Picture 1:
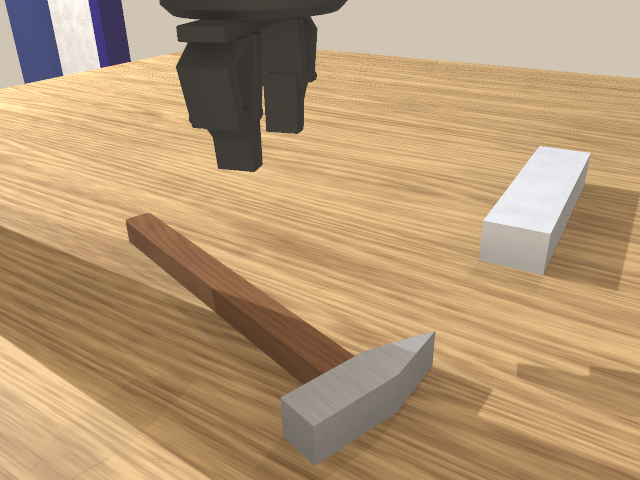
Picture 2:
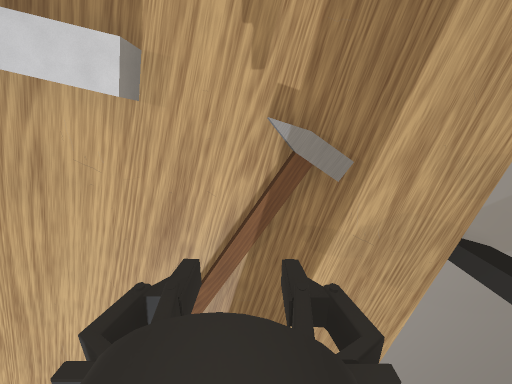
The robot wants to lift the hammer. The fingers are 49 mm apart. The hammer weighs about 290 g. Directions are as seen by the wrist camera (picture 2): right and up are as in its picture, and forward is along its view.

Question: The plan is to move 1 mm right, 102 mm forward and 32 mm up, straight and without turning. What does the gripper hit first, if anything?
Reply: The hammer

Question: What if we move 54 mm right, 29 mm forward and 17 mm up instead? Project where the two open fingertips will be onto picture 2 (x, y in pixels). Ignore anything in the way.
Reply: (283, 233) and (349, 233)

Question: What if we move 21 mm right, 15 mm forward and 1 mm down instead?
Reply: (237, 264) and (309, 265)

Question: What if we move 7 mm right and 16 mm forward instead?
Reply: (217, 262) and (289, 263)

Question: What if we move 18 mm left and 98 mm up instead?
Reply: (170, 109) and (251, 109)

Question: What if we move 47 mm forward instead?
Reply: (215, 250) and (274, 250)

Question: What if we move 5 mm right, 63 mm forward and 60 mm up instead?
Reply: (224, 179) and (278, 179)

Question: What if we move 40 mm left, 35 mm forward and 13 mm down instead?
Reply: (161, 271) and (224, 271)

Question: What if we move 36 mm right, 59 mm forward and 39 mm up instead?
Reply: (258, 202) and (313, 202)
